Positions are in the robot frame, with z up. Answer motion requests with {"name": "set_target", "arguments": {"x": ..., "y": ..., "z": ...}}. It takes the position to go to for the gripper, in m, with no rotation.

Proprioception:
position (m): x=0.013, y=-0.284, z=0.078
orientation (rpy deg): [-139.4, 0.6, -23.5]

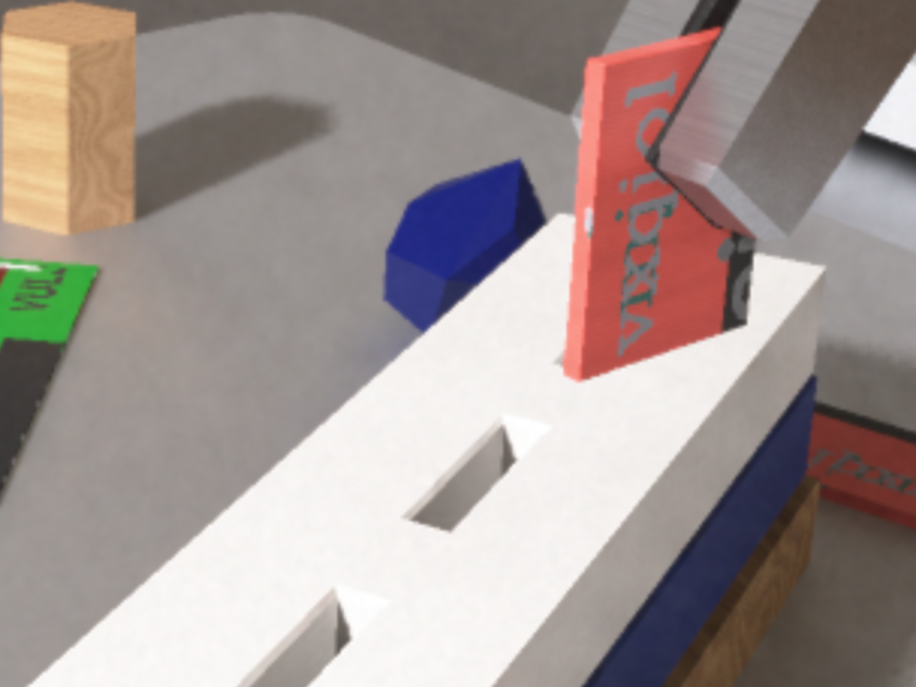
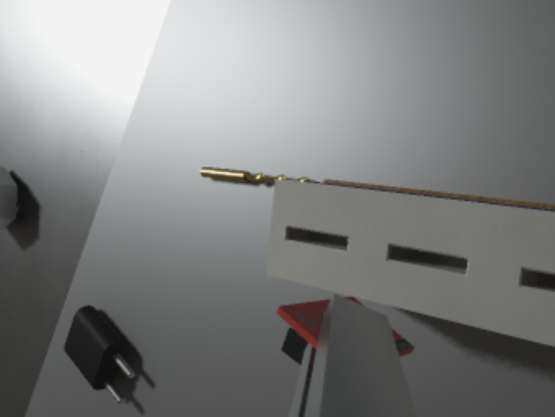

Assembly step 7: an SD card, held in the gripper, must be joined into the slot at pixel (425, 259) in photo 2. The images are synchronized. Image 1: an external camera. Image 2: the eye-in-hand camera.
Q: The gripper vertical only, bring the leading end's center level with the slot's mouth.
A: {"name": "set_target", "arguments": {"x": 0.013, "y": -0.284, "z": 0.059}}
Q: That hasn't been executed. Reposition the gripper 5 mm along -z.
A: {"name": "set_target", "arguments": {"x": 0.013, "y": -0.284, "z": 0.073}}
